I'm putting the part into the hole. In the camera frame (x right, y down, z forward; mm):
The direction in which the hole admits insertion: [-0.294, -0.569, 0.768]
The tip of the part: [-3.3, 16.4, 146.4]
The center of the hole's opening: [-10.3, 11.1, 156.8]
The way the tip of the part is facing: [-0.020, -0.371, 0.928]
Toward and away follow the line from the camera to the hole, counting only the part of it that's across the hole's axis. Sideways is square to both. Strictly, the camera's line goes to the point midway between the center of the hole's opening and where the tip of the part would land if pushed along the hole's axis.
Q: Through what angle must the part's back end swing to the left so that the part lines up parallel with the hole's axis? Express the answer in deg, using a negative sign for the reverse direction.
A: -11
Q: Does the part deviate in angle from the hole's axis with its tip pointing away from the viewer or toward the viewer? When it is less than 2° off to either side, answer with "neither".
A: away
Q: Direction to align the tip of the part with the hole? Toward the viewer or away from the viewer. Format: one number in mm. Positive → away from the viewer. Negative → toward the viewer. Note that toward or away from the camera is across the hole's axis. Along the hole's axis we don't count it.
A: 1
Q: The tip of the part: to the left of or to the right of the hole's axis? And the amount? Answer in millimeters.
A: 4 mm right
